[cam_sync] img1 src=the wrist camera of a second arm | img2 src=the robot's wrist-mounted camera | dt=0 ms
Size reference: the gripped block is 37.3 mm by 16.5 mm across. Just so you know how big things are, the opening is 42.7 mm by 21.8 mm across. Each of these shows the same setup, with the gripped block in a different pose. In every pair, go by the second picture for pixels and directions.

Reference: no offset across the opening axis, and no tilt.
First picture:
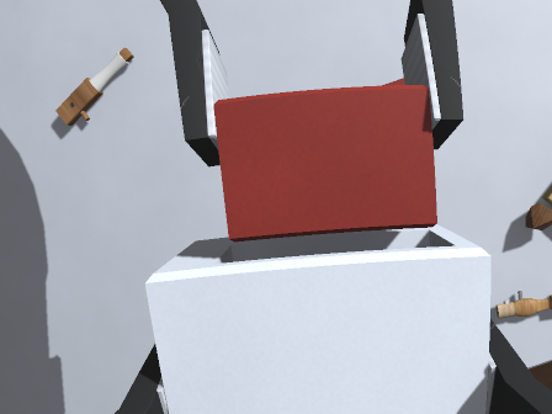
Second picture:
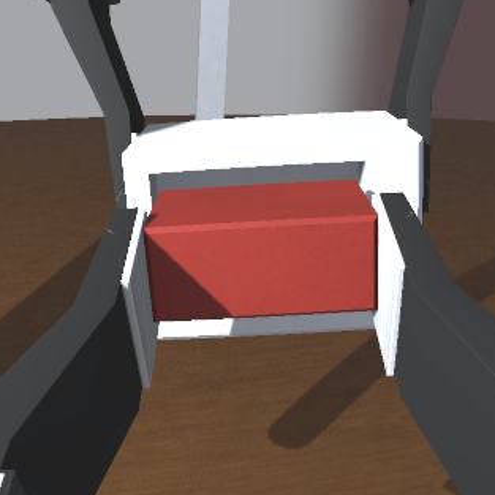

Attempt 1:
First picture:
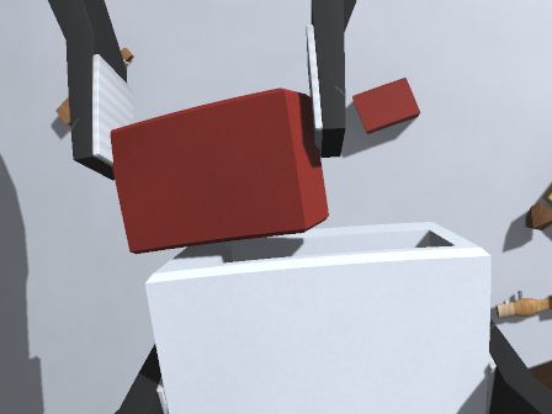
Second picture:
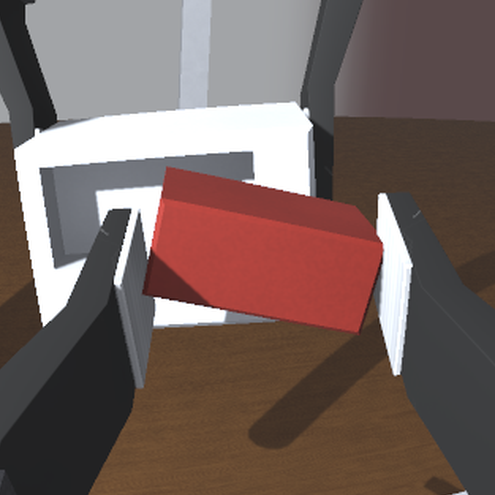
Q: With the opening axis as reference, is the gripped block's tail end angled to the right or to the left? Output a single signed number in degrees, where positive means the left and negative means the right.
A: -3
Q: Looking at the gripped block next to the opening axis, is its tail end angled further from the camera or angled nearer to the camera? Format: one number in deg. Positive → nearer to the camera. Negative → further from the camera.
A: 1
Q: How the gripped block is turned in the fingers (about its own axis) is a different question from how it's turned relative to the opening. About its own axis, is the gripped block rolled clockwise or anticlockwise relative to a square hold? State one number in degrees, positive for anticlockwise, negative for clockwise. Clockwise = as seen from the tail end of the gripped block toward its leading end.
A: -17
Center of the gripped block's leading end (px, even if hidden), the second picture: [252, 225]
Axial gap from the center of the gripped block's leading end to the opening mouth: 2.9 mm

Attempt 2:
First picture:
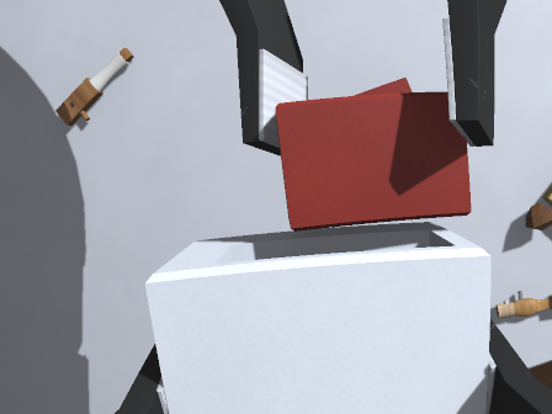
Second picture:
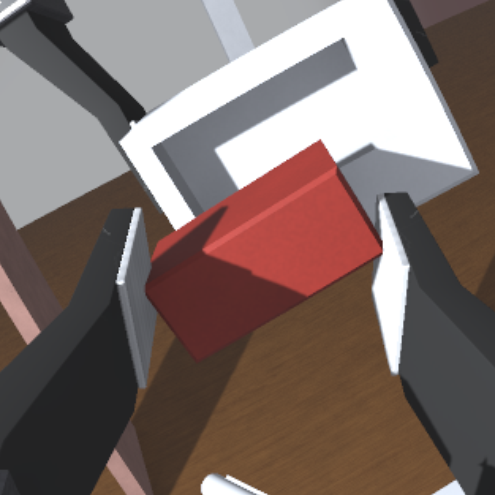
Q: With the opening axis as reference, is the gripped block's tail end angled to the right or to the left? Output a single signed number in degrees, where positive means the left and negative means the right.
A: -1
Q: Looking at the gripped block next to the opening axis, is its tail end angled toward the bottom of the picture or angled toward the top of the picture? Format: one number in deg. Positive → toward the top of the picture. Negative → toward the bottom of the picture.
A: 1
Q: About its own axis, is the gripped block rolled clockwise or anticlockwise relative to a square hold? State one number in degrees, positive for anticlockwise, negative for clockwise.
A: 30
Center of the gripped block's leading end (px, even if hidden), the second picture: [260, 224]
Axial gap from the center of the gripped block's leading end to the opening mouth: 3.0 mm

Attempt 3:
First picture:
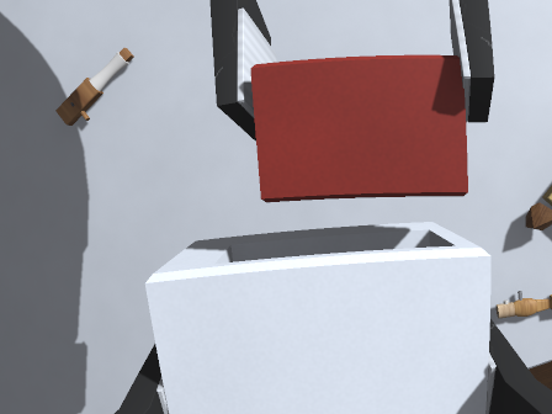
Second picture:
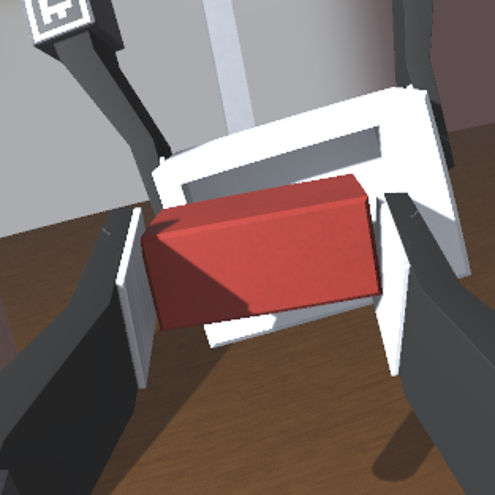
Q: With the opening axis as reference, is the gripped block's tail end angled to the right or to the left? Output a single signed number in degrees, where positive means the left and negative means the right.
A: 1
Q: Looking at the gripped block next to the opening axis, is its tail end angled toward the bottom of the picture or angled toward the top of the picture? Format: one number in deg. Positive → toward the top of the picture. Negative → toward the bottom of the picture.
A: 0
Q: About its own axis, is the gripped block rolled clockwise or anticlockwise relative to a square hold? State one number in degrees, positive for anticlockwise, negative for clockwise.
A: 8
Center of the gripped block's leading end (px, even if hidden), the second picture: [265, 230]
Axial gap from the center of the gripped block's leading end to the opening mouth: 8.9 mm
